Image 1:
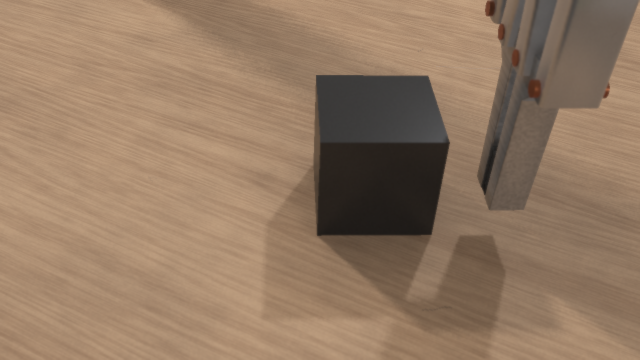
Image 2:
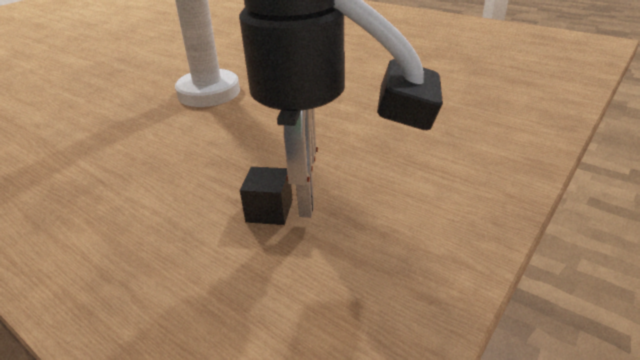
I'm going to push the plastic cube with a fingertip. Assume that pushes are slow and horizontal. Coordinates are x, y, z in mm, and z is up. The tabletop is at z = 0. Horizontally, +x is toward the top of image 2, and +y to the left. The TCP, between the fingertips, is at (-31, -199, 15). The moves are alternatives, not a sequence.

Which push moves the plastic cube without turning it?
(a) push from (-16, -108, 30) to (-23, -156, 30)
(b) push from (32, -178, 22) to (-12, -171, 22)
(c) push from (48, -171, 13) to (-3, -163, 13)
(c)

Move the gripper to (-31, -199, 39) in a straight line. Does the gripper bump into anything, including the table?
No.

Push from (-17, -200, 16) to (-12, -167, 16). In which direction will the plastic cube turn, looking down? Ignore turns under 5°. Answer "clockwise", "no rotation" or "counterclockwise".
no rotation

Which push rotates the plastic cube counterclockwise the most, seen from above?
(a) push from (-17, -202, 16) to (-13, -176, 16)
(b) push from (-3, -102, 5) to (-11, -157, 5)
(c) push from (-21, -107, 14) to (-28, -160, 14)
(c)

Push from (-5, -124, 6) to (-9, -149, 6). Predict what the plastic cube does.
It slides along with almost no turn.

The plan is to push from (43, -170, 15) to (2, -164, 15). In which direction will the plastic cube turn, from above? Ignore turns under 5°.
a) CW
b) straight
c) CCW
b

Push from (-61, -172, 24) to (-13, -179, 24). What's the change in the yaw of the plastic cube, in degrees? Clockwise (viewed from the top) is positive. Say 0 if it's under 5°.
-42

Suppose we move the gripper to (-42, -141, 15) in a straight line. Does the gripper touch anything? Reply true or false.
true

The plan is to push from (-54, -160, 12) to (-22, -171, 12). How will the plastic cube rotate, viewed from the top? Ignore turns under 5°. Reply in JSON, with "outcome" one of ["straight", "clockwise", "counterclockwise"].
{"outcome": "counterclockwise"}
